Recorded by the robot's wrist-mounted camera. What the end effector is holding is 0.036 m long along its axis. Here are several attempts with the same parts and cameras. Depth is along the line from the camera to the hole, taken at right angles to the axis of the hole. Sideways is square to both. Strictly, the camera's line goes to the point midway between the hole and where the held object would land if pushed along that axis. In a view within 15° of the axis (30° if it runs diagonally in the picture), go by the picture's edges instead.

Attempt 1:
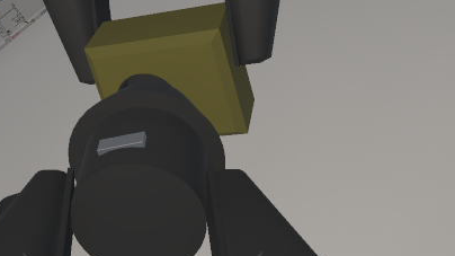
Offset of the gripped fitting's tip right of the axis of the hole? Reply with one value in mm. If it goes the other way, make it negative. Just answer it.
0.9

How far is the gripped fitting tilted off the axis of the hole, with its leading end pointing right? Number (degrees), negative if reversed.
-9

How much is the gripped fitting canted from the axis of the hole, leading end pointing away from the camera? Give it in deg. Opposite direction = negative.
3

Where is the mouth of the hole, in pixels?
(148, 102)

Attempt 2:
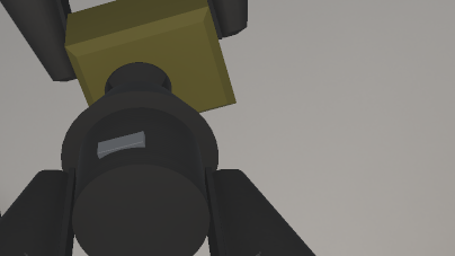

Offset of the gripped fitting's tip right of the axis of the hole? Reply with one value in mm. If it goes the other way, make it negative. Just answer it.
-0.1

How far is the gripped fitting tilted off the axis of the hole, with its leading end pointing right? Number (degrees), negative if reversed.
2

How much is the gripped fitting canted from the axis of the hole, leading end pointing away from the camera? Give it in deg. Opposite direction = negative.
4

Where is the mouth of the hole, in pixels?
(138, 90)
